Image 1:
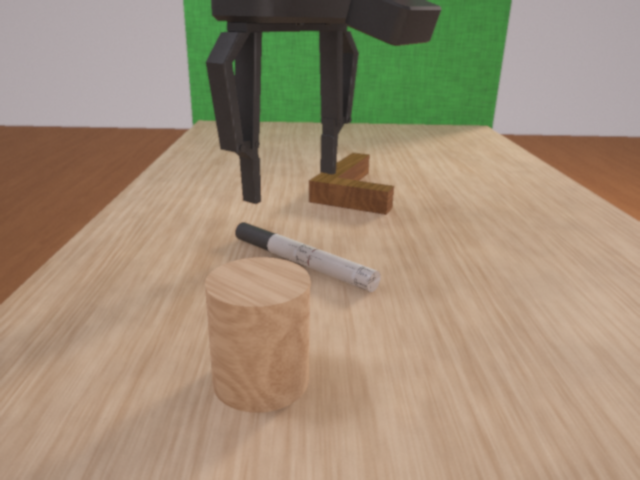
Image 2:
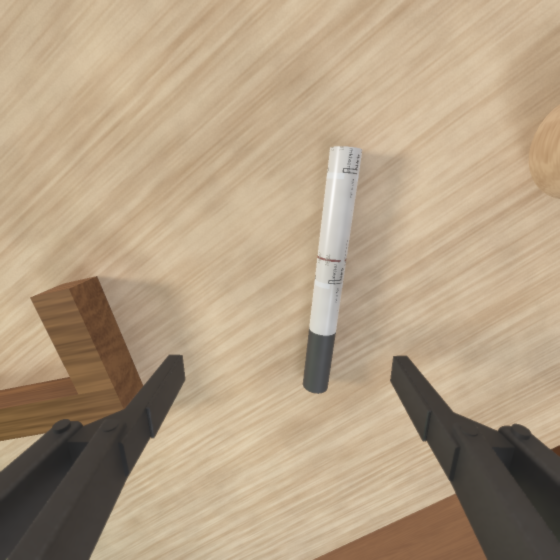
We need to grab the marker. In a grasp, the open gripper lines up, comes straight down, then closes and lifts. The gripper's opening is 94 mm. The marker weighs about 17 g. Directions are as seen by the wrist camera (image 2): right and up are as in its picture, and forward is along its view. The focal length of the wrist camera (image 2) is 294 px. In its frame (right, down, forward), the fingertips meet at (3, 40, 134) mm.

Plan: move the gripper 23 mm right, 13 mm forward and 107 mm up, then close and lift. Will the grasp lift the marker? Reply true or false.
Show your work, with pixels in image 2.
Open fingertips: (239, 146) and (428, 144)
Their height above the table: 8 mm
Way in: clear.
The fingers overlap it by 8 mm from their tips.
Width at the pads: 15 mm
Once gripped, the pads press on it about 5° from head-on.
Weight: about 17 g
Center of mass: (328, 282), 69 mm horizontally from the middle of where it's gripped
The pads can hold that.
Answer: true

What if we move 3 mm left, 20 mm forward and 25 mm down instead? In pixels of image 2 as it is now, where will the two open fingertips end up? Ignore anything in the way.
(191, 403) and (371, 404)

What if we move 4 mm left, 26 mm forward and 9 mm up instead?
(193, 336) and (366, 337)

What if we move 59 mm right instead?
(312, 367) and (521, 368)

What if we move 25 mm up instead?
(184, 312) and (391, 313)

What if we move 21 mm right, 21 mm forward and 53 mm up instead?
(236, 254) and (415, 254)

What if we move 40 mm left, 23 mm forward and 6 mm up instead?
(123, 343) and (298, 343)
